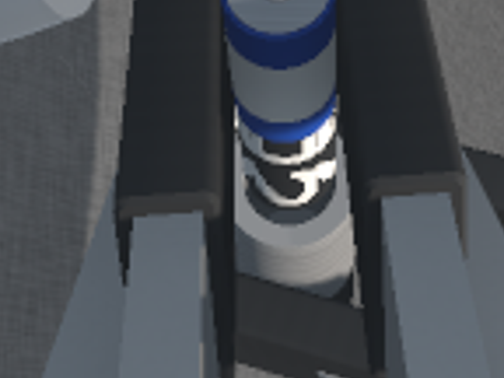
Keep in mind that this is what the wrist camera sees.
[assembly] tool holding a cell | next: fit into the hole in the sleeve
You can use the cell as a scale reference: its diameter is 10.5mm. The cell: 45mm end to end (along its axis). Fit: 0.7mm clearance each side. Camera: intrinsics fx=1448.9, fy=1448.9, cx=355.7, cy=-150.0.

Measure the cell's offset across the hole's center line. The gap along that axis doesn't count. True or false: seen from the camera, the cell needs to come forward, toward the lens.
False
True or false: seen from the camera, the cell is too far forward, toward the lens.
True
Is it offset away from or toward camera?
Toward
